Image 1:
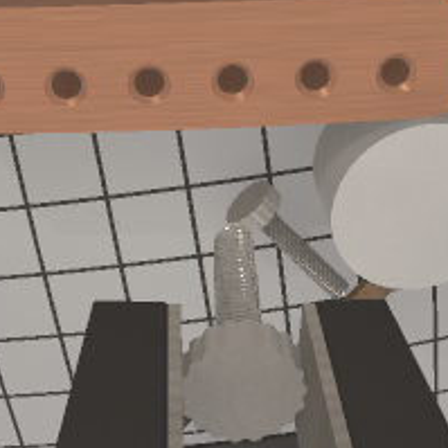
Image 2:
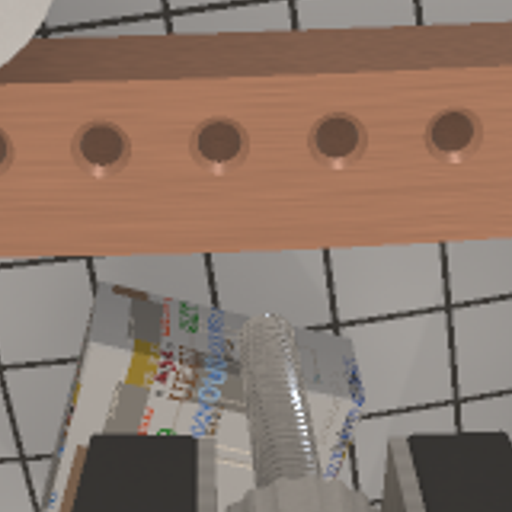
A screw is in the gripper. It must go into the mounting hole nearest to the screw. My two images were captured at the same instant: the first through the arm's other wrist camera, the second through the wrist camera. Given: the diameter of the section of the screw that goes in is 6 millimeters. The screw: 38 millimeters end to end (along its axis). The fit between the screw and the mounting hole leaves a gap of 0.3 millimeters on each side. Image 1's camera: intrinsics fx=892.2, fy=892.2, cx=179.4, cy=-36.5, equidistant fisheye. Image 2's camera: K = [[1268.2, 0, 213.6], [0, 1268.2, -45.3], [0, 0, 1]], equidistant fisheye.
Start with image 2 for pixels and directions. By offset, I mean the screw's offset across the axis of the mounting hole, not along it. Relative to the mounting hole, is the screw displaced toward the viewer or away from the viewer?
Toward the viewer
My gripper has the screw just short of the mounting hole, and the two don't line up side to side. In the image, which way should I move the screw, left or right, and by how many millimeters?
Left, 4 mm
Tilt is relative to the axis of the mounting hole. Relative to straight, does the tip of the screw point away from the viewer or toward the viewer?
toward
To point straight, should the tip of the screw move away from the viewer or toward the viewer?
away
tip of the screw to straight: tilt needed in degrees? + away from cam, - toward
+3°
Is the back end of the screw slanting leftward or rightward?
It slants rightward.
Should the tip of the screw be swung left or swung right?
It should be swung right.
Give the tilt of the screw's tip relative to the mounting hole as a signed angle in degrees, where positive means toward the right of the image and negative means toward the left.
-2°
